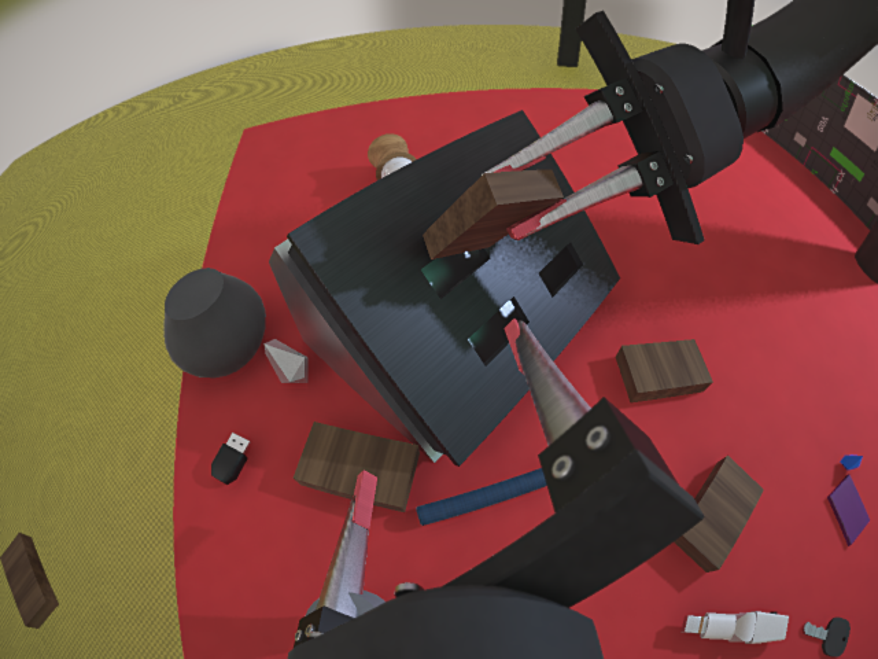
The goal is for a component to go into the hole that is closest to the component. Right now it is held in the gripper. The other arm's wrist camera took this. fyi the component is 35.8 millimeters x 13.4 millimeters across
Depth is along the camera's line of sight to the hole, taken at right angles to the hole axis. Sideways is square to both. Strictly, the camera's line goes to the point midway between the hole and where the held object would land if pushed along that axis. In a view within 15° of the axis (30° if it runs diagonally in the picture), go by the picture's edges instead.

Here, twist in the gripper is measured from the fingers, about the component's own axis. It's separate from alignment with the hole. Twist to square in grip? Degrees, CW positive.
-20.9°

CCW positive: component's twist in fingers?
-20.9°

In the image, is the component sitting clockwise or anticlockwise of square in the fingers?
clockwise

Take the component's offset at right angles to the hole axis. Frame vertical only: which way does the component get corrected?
Toward the bottom

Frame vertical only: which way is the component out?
Toward the top

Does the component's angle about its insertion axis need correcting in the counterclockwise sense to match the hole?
Yes.

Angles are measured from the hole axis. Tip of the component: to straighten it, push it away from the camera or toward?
Toward

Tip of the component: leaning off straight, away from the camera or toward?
Away

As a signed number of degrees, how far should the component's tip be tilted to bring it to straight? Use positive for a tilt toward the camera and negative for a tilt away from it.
+2.1°

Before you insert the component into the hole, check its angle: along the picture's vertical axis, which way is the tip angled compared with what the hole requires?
Down
